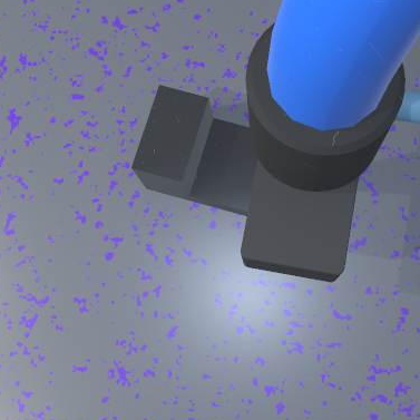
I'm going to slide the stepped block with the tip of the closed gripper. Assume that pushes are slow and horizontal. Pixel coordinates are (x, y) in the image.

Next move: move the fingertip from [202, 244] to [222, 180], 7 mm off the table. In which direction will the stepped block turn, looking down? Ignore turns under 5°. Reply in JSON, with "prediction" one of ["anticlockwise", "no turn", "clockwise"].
{"prediction": "anticlockwise"}
